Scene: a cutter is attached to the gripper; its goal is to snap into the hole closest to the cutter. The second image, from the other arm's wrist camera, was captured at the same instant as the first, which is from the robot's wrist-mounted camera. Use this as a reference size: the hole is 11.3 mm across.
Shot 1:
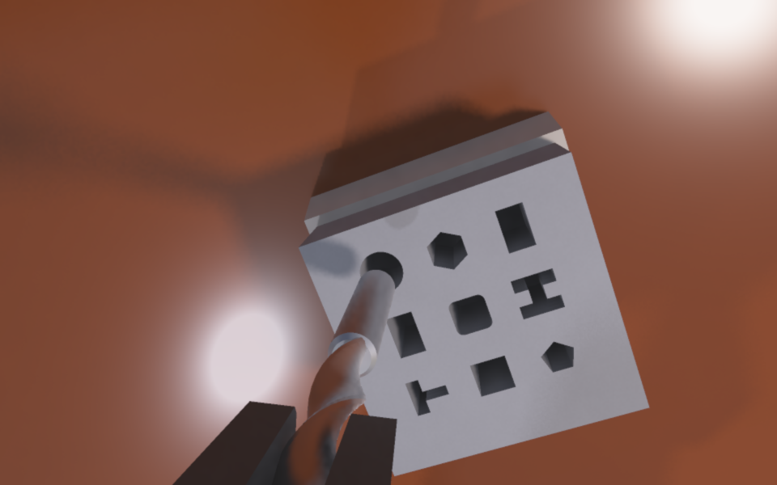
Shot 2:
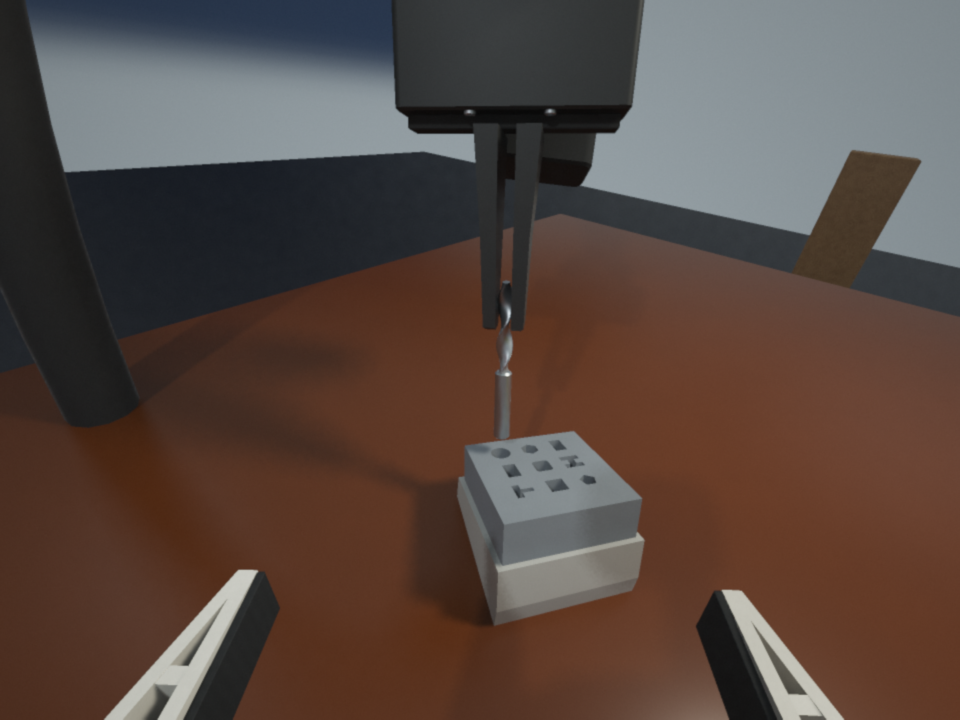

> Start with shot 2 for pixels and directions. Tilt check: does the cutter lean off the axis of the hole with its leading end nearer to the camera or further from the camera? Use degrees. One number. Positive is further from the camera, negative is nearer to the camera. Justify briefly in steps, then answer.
If it were straight, the cutter would be seen about 61° from end-on
It's seen about 61° from end-on
Its rear end leans 61 - 61 = 0°
=> 0
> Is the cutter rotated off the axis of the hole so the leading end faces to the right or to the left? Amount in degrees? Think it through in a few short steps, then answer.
Leading end at (501, 436)
50 mm back along its center line: (504, 352)
If it were straight, that would be at (504, 352)
The difference has a component of 0.5 px to the left
At about 1.88 px/mm, that's 0.5 / 1.88 = 0.3 mm
Its rear end leans asin(0.3 / 50) = 0° that way
=> 0°
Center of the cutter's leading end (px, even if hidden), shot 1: (376, 286)
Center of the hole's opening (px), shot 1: (381, 272)
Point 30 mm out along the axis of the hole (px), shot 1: (366, 315)
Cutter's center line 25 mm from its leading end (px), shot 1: (362, 326)
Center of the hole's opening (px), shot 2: (500, 453)
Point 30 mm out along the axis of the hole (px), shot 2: (502, 405)
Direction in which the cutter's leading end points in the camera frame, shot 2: [-0.02, 0.95, 0.32]
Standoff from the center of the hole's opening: 10.9 mm
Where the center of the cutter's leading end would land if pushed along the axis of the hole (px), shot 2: (500, 453)
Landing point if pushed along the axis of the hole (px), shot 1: (381, 272)
